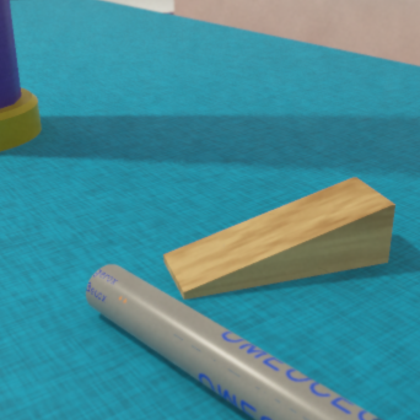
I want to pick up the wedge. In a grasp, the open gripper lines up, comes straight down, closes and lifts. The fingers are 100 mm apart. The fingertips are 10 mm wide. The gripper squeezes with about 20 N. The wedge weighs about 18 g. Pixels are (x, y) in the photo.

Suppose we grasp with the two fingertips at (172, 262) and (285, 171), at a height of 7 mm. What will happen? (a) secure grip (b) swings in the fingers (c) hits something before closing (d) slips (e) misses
d
